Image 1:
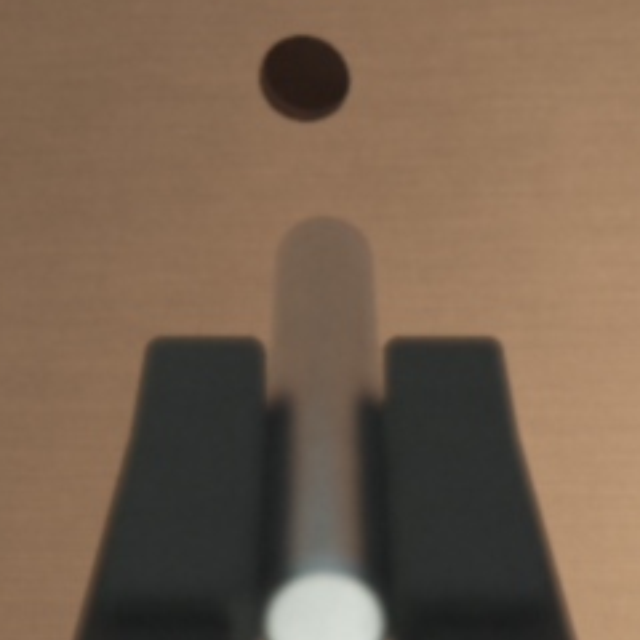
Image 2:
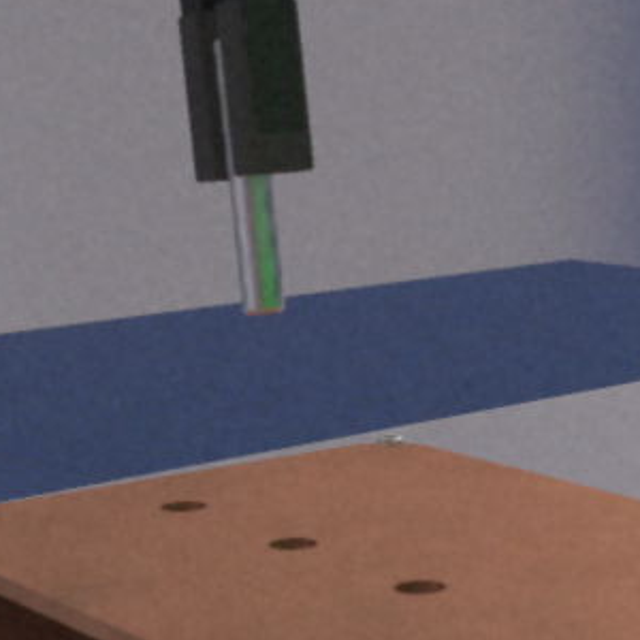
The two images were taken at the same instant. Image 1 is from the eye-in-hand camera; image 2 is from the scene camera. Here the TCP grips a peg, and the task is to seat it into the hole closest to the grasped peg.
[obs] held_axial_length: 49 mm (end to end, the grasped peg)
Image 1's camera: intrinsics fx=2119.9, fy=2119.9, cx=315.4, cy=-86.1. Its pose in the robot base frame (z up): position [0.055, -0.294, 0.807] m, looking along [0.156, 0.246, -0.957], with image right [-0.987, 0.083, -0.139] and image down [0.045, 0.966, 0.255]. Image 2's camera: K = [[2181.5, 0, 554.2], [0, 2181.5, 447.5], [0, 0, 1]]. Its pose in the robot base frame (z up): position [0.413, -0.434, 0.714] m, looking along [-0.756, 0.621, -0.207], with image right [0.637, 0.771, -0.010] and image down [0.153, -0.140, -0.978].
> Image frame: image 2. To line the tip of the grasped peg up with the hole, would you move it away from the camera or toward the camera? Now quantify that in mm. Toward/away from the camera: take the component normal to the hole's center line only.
6.7 mm toward
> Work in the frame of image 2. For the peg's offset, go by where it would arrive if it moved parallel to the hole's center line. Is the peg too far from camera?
Yes
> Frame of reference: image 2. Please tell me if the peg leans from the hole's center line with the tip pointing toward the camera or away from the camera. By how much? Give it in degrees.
7° toward
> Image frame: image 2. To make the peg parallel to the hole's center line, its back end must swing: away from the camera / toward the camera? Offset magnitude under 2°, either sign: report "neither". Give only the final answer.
Toward
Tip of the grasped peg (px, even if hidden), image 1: [324, 258]
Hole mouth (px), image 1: [304, 78]
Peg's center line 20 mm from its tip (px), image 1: [324, 378]
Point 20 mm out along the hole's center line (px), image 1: [271, 154]
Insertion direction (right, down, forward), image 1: [0.14, -0.26, 0.96]
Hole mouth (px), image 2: [292, 543]
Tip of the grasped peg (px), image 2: [264, 313]
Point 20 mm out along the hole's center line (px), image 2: [288, 435]
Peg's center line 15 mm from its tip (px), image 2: [255, 229]
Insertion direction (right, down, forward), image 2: [0.01, 0.98, 0.21]
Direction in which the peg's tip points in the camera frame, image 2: [0.09, 0.99, 0.10]
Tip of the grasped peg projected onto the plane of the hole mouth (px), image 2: [272, 535]
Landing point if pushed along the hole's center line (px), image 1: [382, 81]
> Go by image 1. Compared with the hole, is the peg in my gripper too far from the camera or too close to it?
It's too close to the camera.
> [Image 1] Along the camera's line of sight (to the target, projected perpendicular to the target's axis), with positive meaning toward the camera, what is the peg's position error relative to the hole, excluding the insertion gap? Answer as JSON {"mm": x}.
{"mm": 2.6}
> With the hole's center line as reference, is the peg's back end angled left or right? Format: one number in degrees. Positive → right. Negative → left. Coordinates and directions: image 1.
7
